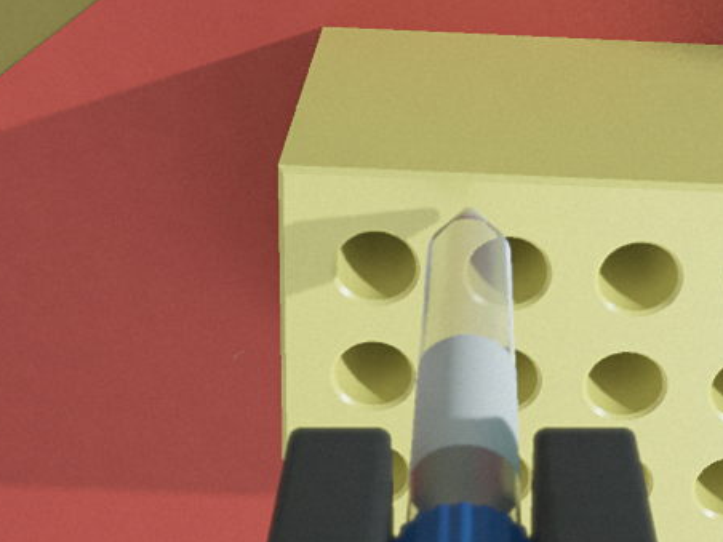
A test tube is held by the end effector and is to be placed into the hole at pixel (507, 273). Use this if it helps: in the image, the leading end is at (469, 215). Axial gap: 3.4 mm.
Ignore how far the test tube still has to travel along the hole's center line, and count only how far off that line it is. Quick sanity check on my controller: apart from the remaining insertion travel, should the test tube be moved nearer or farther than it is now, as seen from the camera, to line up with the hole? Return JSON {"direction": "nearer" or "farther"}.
{"direction": "farther"}

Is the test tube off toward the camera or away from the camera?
toward the camera

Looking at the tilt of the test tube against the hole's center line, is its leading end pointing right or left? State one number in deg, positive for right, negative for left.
1

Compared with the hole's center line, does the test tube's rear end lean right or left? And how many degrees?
Left, 1 degree

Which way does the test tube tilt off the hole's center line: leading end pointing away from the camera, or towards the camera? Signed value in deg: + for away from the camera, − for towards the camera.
-1

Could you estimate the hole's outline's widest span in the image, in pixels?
81 px

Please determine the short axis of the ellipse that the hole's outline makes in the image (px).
69 px

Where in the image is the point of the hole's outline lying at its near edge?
(506, 238)

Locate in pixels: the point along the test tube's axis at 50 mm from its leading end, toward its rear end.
(464, 460)

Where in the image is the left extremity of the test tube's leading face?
(459, 215)

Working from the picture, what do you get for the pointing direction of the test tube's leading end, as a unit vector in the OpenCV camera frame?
[0.01, -0.40, 0.92]

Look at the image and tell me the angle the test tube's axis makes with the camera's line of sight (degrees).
31 degrees

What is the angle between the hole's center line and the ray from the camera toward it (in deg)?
33 degrees

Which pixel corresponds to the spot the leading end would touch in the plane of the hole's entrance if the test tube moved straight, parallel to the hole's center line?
(469, 204)

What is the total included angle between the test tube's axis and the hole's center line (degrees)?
1 degree
